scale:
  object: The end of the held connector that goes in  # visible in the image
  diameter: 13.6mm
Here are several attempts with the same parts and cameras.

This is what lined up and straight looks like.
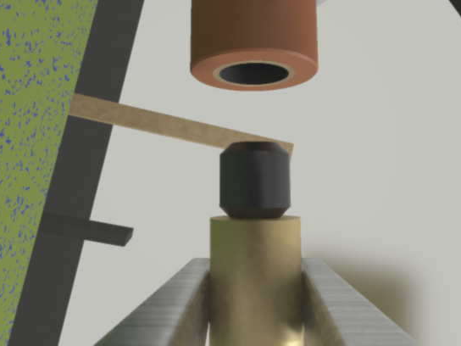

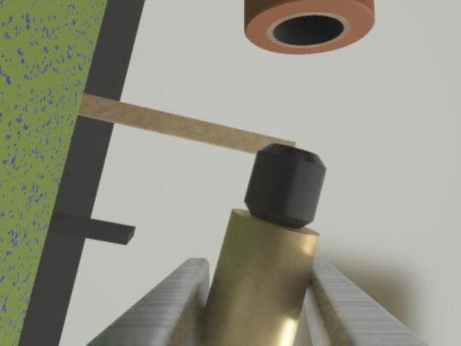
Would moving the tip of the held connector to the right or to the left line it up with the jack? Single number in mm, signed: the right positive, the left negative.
3
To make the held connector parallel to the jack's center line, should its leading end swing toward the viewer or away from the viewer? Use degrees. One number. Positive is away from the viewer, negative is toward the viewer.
0
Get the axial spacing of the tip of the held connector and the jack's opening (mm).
24 mm

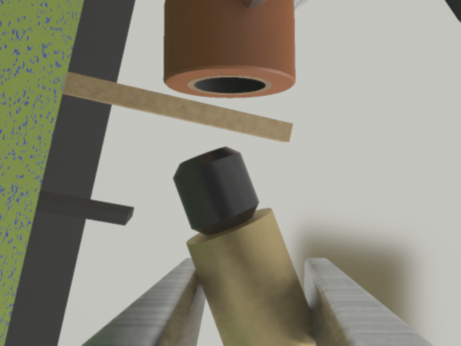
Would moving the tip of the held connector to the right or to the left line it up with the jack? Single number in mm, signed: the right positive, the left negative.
5
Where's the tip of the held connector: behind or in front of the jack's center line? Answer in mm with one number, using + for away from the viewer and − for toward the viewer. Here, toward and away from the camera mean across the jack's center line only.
-1
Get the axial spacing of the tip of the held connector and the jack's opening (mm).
14 mm

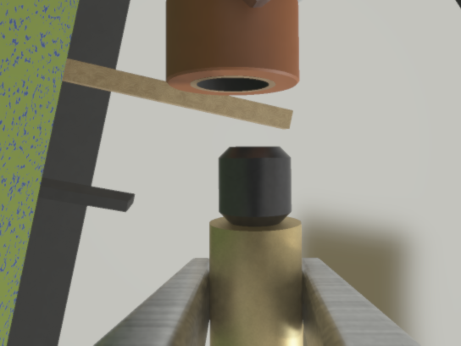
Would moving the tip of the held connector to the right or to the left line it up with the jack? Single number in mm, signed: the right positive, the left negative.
-4
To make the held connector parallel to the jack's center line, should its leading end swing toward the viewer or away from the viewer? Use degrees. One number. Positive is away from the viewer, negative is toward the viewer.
0
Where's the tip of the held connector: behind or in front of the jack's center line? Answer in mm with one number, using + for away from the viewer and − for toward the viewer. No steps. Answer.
-1
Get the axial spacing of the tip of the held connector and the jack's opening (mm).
12 mm
